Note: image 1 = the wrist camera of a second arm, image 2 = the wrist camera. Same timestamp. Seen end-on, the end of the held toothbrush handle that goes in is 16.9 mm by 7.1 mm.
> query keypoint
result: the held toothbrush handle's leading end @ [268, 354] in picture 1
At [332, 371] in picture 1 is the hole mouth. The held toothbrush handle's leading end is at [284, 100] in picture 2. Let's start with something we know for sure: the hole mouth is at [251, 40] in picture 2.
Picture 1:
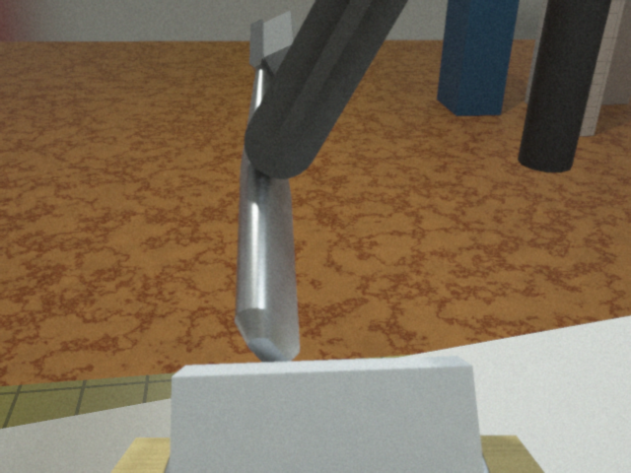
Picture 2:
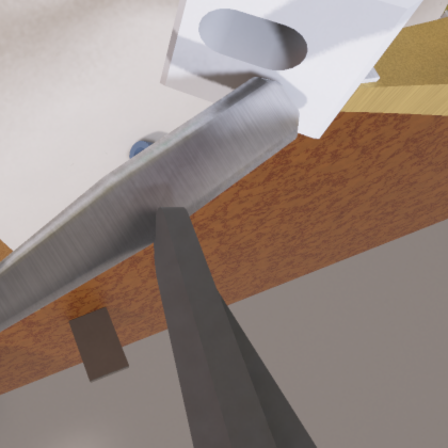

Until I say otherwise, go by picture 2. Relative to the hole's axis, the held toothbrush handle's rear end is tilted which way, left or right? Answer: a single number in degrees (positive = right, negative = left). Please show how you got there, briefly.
Leading end at [284, 100]
50 mm back along its center line: [113, 219]
If it were straight, that would be at [222, 297]
The difference has a component of 128.7 px left
At about 5.25 px/mm, that's 128.7 / 5.25 = 24.5 mm
Its rear end leans asin(24.5 / 50) = 29° that way, so its leading end points right
Final answer: -29
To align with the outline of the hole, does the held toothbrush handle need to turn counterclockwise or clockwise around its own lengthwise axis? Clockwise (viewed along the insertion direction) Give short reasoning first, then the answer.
Across its leading end, its midline runs from [273, 81] to [296, 118]
Matched to the hole, that would run from [268, 86] to [301, 115]
So it's rolled about 25° clockwise
Final answer: Counterclockwise
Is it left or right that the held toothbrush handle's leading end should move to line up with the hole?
Left
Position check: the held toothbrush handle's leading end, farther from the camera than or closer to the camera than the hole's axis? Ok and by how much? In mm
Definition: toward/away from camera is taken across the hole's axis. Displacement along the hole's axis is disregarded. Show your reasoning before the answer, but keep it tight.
Picture 2: leading end at [284, 100], hole at [251, 40]
Picture 1: leading end at [268, 354], hole at [332, 371]
Let g be the gap along the axis, d the offset away from picture 2's camera, and s the offset to the right in picture 2
s ≈ 11.0 mm
In picture 2 it looks 10.4 mm out along the axis: 0.7 g + 0.71 d - 0.04 s = 10.4
In picture 1 it looks 3.5 mm out along the axis: 1.0 g + 0.01 d + 0.08 s = 3.5
Solving: g = 2.5 mm, d = 12.8 mm
Final answer: 12.8 mm farther
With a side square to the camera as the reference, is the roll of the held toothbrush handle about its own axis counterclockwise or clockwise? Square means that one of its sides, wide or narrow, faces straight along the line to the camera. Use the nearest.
Clockwise
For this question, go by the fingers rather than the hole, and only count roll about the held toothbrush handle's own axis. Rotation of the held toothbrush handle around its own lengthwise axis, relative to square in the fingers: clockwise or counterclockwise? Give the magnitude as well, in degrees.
24° clockwise
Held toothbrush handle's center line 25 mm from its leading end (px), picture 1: [267, 252]
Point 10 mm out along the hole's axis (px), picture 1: [330, 320]
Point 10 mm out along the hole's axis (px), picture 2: [238, 73]
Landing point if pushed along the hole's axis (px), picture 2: [287, 92]
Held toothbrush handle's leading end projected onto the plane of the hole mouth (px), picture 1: [268, 368]
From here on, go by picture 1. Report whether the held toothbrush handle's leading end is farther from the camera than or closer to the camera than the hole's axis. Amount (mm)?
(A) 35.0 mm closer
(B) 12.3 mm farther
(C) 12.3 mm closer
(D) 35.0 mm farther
C
